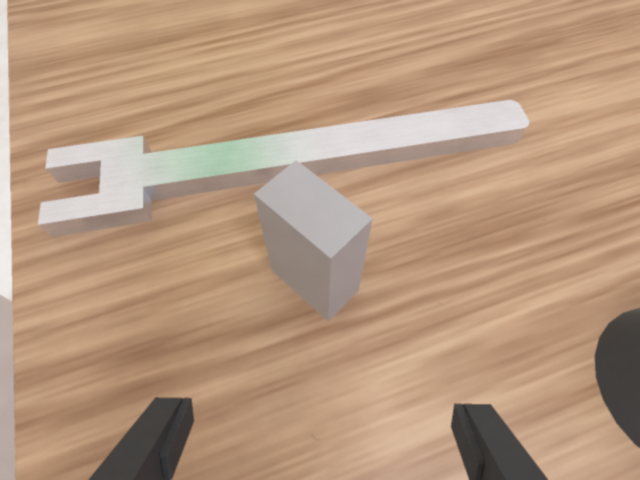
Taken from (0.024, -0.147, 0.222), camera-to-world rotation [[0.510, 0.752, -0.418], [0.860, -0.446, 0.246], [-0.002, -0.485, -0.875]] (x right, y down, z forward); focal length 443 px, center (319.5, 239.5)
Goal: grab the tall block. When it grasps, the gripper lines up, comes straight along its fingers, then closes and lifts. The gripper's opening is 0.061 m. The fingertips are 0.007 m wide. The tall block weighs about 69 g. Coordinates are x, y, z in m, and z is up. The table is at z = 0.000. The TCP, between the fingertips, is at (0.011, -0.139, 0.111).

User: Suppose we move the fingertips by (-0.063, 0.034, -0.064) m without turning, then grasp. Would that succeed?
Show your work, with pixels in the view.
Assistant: Open fingertips: (246, 258) and (384, 261)
Their height above the table: 0.046 m
Way in: clear.
The fingers overlap it by 0.018 m from their tips.
They meet a corner or a slope.
That's too steep for friction to hold.
Answer: No.
